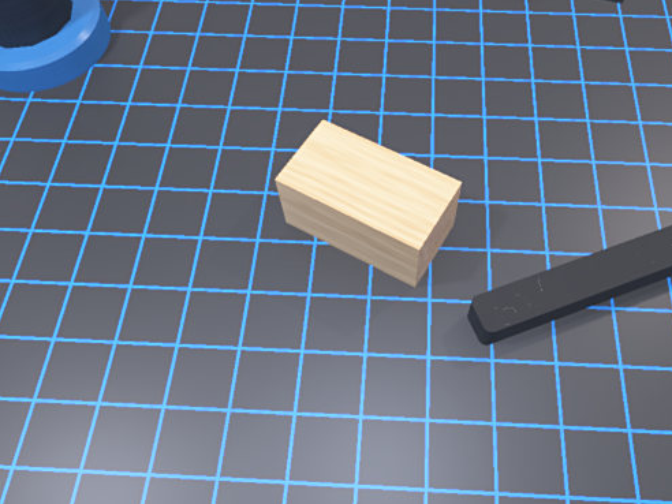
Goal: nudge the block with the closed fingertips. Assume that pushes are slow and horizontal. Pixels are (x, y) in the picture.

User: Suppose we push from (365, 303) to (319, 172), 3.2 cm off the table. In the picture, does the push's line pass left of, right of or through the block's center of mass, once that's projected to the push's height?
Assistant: Left of it

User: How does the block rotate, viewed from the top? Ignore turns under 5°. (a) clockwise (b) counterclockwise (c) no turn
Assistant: a
